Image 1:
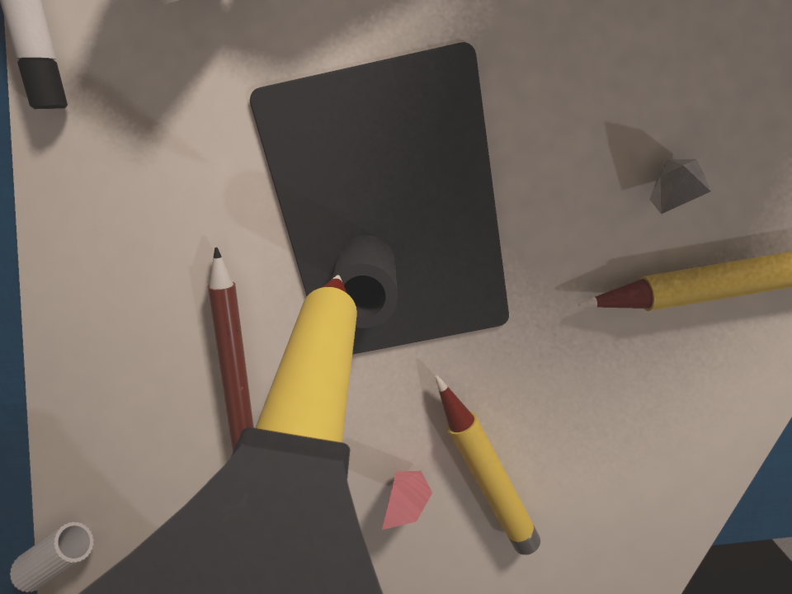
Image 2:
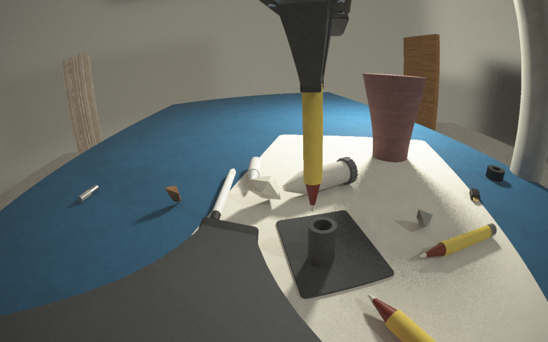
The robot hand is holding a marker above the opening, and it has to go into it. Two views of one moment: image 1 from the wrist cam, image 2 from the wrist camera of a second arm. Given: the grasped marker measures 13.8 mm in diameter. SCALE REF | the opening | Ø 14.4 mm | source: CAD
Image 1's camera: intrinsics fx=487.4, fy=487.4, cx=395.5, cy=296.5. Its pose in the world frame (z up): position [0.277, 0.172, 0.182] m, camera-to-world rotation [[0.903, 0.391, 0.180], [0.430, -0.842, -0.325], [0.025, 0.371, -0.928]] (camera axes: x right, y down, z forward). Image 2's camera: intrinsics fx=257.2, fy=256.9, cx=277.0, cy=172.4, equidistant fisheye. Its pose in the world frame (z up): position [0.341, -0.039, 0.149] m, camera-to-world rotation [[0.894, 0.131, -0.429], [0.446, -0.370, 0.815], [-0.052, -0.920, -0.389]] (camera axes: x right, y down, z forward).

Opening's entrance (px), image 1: (363, 296)
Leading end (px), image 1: (337, 277)
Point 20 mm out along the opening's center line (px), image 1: (360, 323)
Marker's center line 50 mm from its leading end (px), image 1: (317, 360)
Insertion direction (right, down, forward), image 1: [-0.02, -0.37, 0.93]
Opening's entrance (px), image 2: (322, 224)
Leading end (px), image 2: (312, 211)
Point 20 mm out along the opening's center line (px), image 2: (323, 202)
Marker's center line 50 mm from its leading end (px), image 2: (312, 149)
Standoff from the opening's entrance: 7 mm
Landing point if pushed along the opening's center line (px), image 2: (312, 218)
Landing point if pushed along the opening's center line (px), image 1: (339, 269)

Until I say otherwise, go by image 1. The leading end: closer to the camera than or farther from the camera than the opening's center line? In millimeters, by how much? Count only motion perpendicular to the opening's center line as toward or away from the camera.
Closer, 8 mm

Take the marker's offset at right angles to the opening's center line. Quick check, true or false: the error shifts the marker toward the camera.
True

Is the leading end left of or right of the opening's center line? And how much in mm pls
Left, 9 mm

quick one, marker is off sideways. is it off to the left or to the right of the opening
to the left

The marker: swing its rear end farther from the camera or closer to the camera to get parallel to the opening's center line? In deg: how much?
0°
